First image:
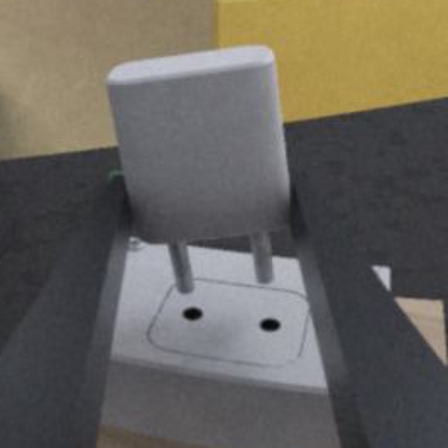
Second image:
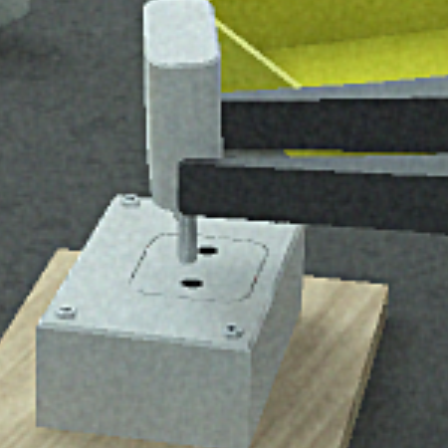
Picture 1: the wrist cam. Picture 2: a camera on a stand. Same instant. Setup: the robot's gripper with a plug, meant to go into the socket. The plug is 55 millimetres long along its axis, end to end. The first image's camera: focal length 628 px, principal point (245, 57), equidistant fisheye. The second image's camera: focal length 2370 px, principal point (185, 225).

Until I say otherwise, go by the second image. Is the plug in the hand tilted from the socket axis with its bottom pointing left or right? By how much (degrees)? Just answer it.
2° right
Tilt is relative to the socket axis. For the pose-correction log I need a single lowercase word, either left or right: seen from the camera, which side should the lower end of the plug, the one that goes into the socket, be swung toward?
left
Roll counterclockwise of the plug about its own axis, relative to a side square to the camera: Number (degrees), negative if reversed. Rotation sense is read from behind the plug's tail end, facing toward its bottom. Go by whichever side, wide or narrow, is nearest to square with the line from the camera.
3
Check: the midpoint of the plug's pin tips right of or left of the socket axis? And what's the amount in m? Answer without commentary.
0.0036 m left
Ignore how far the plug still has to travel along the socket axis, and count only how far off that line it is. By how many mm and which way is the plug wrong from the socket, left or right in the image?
3.6 mm left
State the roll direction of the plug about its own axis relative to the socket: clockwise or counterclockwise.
Counterclockwise
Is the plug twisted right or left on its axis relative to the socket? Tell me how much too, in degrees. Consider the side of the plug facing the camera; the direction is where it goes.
16° right
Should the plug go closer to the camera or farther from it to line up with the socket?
Farther
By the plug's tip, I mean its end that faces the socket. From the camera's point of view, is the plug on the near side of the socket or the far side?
The near side.
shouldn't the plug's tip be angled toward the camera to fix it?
yes
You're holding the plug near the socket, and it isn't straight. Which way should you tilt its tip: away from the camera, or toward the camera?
toward
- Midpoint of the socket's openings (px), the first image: (230, 319)
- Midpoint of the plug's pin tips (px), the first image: (225, 285)
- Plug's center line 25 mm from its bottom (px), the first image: (210, 193)
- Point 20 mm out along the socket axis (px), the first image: (230, 252)
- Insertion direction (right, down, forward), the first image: [0.00, 0.96, 0.29]
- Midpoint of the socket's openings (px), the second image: (199, 266)
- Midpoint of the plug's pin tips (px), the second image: (185, 239)
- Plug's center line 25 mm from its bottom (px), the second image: (183, 146)
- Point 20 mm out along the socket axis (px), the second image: (201, 189)
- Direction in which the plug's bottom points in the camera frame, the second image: [0.02, 0.85, 0.52]
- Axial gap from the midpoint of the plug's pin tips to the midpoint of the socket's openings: 0.0076 m
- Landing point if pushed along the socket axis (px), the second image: (184, 268)
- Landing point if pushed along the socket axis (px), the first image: (226, 310)
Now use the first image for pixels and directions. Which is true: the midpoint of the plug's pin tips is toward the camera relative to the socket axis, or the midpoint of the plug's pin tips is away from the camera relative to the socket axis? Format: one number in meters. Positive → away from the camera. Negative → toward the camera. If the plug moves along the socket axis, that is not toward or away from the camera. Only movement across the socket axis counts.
0.0036
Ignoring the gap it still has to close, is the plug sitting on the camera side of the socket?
No
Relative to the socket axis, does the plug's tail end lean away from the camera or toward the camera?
Away
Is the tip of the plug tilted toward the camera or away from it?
toward
